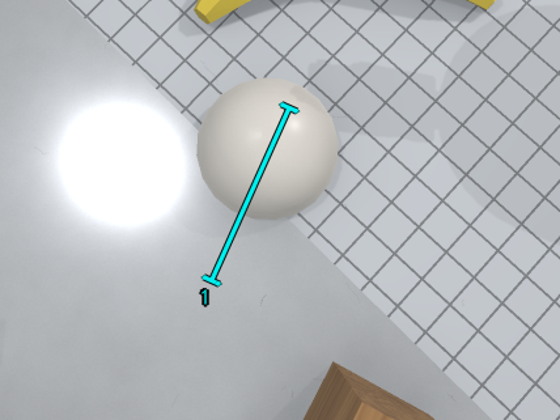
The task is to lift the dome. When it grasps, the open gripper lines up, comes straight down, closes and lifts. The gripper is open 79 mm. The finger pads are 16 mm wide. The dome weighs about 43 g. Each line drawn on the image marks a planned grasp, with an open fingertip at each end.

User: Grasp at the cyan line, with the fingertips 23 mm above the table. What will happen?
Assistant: A finger hits the dome on the way in.
